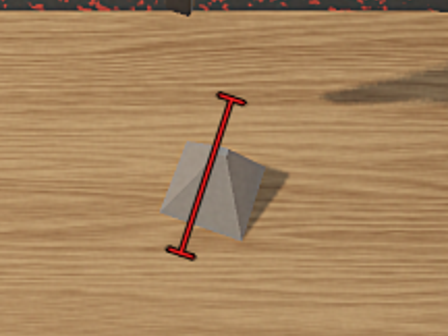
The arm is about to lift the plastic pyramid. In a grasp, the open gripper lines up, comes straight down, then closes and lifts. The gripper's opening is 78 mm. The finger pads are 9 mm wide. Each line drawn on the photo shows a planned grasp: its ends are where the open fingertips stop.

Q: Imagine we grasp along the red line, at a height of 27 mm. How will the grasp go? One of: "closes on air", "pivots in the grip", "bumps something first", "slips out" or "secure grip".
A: secure grip
